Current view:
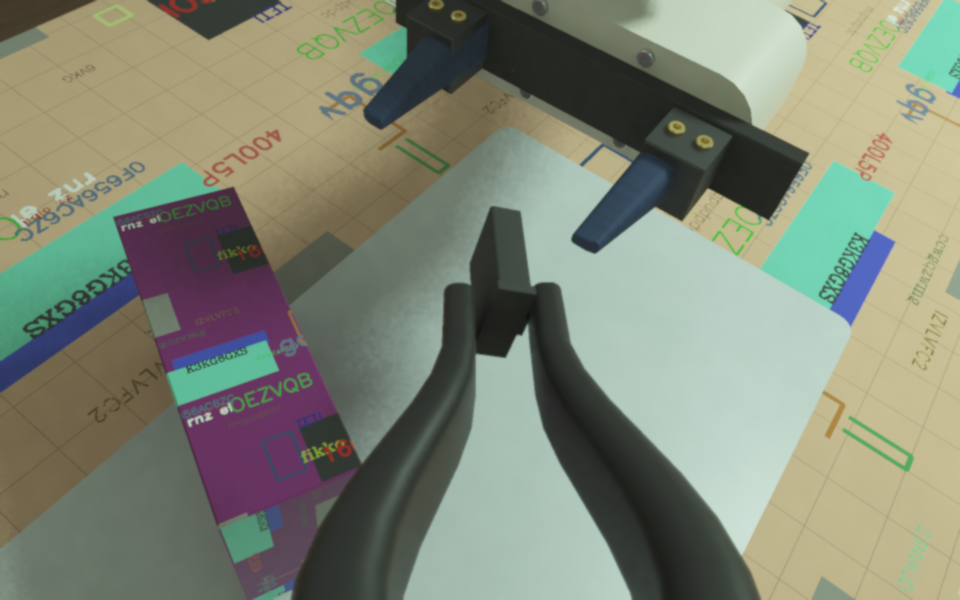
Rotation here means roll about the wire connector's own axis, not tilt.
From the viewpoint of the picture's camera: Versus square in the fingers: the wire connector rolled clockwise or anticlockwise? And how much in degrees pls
16° clockwise
